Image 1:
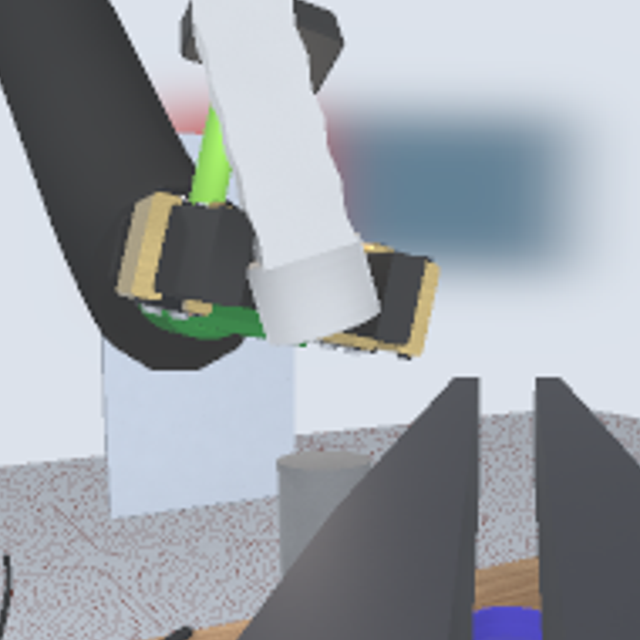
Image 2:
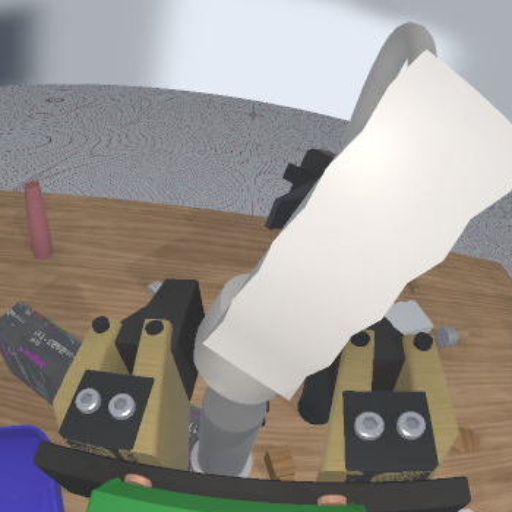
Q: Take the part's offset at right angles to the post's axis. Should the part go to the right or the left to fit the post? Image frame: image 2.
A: It should go to the right.

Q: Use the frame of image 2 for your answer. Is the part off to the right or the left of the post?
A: It's off to the left.

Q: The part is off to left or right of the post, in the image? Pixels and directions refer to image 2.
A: Left

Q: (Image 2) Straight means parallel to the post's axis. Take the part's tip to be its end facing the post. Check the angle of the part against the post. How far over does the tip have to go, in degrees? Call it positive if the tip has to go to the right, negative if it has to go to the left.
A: +18°

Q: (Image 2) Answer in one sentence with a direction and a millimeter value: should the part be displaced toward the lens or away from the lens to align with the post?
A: It should be displaced 5 mm away from the lens.

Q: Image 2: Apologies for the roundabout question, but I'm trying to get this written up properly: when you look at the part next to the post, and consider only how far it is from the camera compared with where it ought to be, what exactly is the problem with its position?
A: It's too close to the camera
